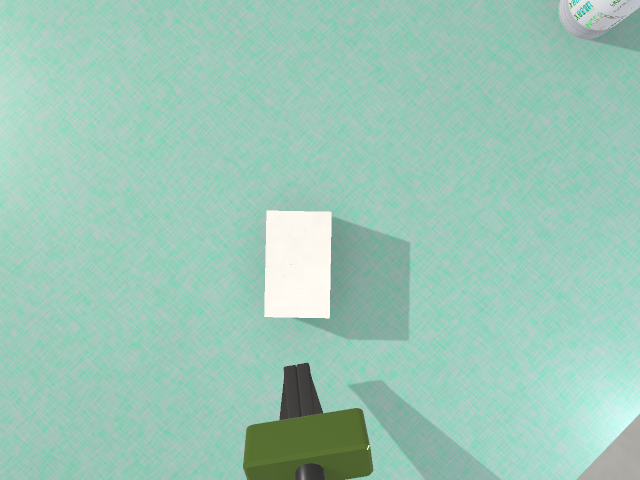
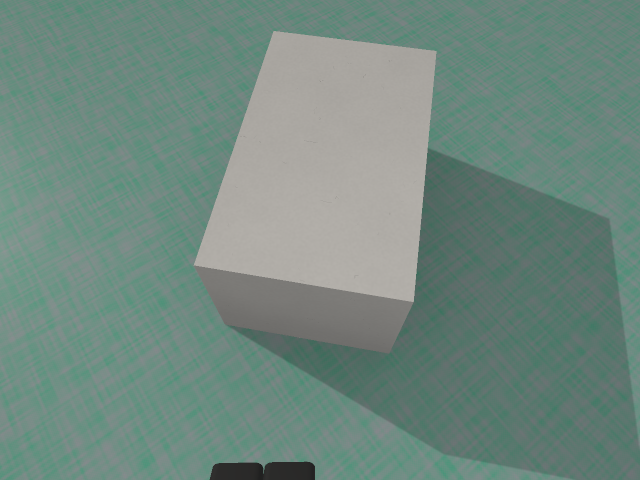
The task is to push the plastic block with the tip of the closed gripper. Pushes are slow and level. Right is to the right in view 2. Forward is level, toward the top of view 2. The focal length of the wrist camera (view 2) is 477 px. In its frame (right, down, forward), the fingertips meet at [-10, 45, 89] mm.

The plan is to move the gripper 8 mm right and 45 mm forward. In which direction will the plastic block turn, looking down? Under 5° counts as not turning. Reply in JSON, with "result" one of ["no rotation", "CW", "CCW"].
{"result": "no rotation"}

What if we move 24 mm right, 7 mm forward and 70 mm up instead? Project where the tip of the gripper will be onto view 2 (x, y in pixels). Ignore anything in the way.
[533, 320]
